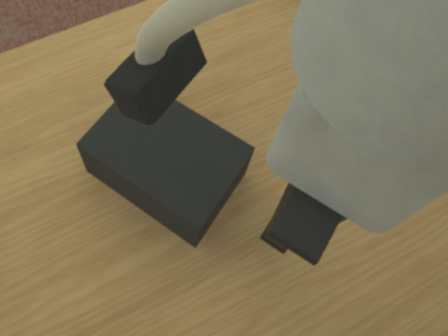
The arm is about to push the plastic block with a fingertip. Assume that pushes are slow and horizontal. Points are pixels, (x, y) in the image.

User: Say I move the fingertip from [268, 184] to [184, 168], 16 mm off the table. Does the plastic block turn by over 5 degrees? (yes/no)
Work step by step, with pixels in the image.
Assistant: In the image, it goes mostly left.
The center of mass is at [165, 160].
The push's line passes through the center of mass.
Pushing left, through the center of mass, slides it with almost no turn.
Answer: no
